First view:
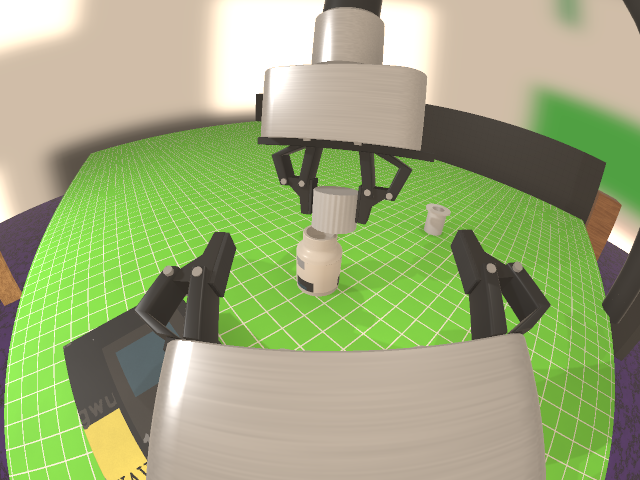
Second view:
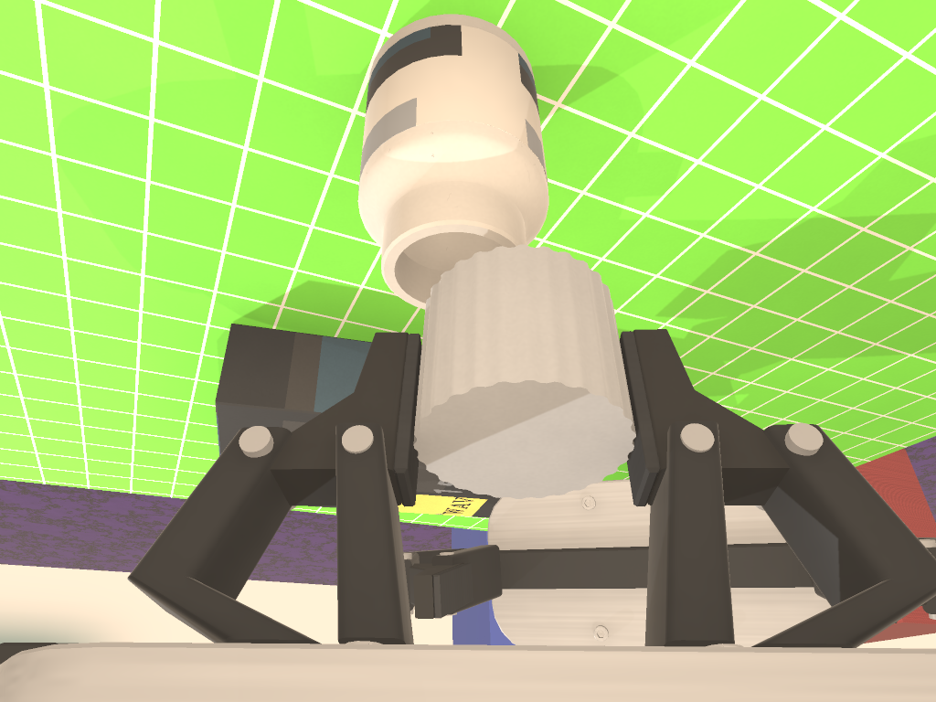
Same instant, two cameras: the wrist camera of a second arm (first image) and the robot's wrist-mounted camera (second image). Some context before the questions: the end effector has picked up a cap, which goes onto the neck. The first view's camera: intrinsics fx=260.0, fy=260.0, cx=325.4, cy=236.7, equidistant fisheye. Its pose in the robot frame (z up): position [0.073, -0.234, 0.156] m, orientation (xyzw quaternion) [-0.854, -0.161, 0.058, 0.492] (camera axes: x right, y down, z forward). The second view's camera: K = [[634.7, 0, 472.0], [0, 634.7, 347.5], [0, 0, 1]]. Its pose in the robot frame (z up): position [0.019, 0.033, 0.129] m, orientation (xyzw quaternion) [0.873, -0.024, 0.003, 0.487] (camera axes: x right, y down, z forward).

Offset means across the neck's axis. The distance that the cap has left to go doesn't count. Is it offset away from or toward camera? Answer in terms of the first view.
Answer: Toward
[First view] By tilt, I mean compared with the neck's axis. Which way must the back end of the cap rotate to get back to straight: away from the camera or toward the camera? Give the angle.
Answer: Toward the camera, 9°
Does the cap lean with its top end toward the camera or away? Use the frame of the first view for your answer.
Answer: away
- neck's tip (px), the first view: [320, 231]
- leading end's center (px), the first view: [333, 226]
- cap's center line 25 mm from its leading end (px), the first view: [336, 194]
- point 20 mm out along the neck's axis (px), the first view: [321, 209]
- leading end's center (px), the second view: [518, 316]
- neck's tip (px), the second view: [455, 273]
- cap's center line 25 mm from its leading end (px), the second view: [522, 430]
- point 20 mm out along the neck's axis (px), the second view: [456, 364]
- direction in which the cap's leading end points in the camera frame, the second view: [0.02, -0.76, 0.65]
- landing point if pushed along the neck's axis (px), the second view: [515, 278]
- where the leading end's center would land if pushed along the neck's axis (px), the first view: [333, 236]
